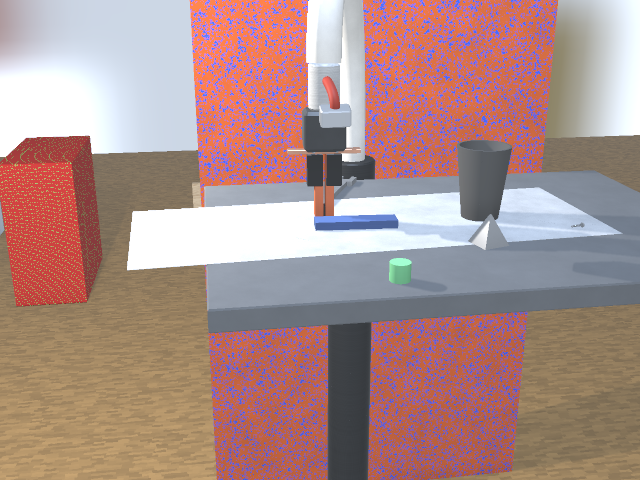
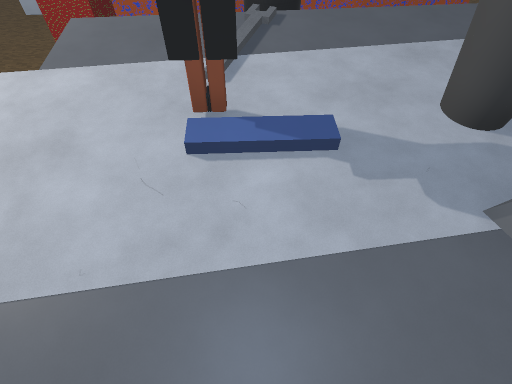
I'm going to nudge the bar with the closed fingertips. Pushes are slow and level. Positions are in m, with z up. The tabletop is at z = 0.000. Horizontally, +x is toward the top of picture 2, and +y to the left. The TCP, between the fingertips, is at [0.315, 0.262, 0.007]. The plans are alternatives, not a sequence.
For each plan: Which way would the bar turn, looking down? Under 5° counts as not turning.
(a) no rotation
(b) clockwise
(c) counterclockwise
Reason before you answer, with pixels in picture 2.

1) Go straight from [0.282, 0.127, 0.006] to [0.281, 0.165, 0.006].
Center of mass: [261, 133]
Path: [371, 133] to [325, 133]
The line of the push goes through the center of mass.
That leaves almost no lever to turn it.
Answer: a

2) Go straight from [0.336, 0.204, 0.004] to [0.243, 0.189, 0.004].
Center of mass: [261, 133]
Path: [275, 96] to [300, 168]
Looking along the push, its line passes 0.022 m left of the center of mass.
Pushing on the left turns it clockwise.
Answer: b

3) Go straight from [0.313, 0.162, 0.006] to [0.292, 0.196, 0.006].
Center of mass: [261, 133]
Path: [324, 109] to [287, 124]
Looking along the push, its line passes 0.001 m left of the center of mass.
The fingertip meets that side 61° from head-on, so it slides along it, and the force ends up left of the center of mass.
That turns it clockwise.
Answer: b

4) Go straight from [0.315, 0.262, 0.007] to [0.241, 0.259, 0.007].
Center of mass: [261, 133]
Path: [210, 106] to [205, 167]
Looking along the push, its line passes 0.043 m right of the center of mass.
Pushing on the right turns it counterclockwise.
Answer: c

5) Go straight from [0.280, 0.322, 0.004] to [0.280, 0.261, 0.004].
Center of mass: [261, 133]
Path: [133, 134] to [208, 135]
The line of the push goes through the center of mass.
That leaves almost no lever to turn it.
Answer: a

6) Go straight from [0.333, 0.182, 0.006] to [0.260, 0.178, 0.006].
Center of mass: [261, 133]
Path: [299, 96] to [312, 150]
Looking along the push, its line passes 0.038 m left of the center of mass.
Pushing on the left turns it clockwise.
Answer: b

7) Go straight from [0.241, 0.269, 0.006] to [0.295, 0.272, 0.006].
Center of mass: [261, 133]
Path: [192, 167] to [197, 121]
Looking along the push, its line passes 0.054 m left of the center of mass.
Pushing on the left turns it clockwise.
Answer: b

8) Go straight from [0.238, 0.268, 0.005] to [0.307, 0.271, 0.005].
Center of mass: [261, 133]
Path: [193, 170] to [199, 113]
Looking along the push, its line passes 0.053 m left of the center of mass.
Pushing on the left turns it clockwise.
Answer: b
